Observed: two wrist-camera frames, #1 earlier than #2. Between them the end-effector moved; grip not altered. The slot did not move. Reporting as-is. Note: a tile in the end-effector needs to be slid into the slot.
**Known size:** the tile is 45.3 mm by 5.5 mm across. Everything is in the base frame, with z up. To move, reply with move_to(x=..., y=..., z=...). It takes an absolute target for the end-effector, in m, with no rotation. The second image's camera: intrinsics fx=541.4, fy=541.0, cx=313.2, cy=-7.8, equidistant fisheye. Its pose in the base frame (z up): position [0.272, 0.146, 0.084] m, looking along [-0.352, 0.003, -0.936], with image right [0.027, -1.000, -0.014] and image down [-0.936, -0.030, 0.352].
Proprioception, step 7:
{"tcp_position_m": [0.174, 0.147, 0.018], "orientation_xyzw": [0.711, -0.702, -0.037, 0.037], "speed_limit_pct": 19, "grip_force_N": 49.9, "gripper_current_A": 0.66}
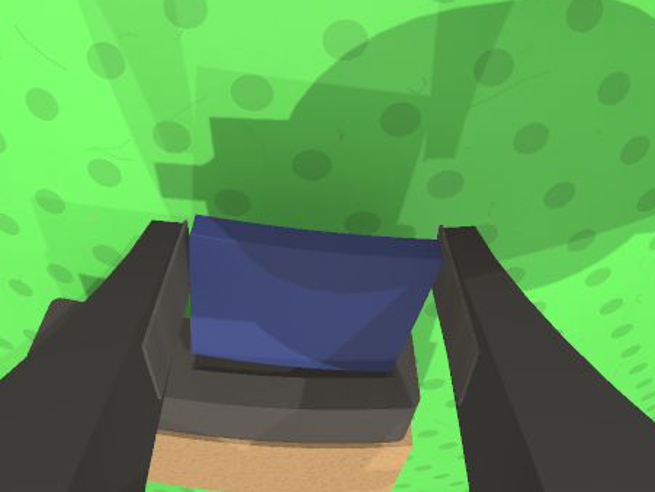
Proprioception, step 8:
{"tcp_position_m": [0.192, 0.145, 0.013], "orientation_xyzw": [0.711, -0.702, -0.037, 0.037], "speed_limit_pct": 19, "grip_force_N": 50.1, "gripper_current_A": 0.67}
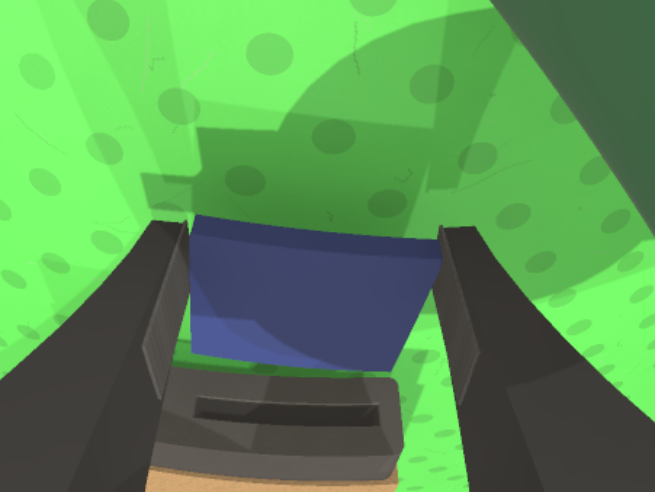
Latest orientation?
[0.711, -0.702, -0.037, 0.037]
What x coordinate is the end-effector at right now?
0.192 m
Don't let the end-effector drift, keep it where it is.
move_to(x=0.192, y=0.145, z=0.013)
